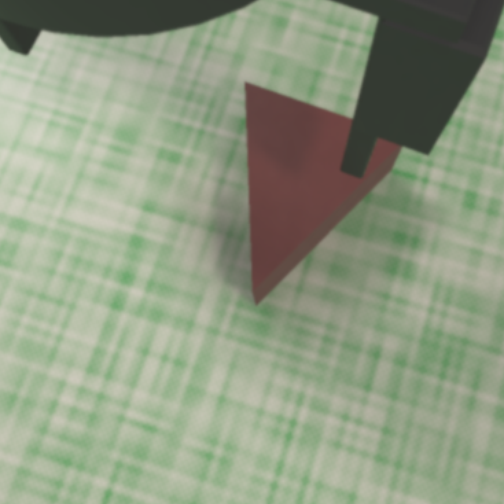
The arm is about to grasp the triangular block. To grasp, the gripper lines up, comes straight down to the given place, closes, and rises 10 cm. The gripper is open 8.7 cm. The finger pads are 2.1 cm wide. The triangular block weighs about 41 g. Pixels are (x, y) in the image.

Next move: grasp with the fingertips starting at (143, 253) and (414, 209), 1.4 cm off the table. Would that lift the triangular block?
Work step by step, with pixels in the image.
Way in: clear.
The fingers overlap it by 1.3 cm from their tips.
Width at the pads: 2.9 cm
Once gripped, the pads press on it about 25° from head-on.
Weight: about 41 g
Center of mass: (300, 182), 1.5 cm horizontally from the middle of where it's gripped
The pads can hold that.
Answer: Yes
